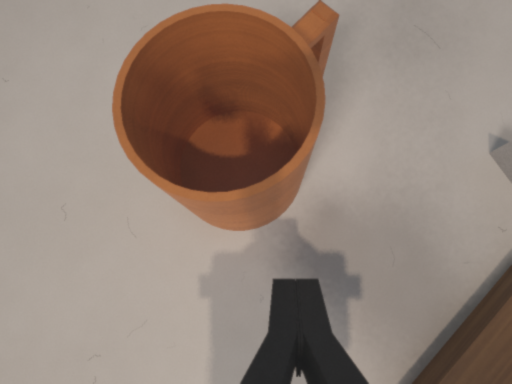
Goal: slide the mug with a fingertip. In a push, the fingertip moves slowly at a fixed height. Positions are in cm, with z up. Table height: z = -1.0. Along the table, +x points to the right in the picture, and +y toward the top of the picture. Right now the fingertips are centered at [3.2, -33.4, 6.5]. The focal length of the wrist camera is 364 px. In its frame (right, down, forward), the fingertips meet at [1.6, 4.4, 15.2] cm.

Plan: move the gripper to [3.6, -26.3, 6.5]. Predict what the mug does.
It slides, and turns counterclockwise by about 25° (seen from above).
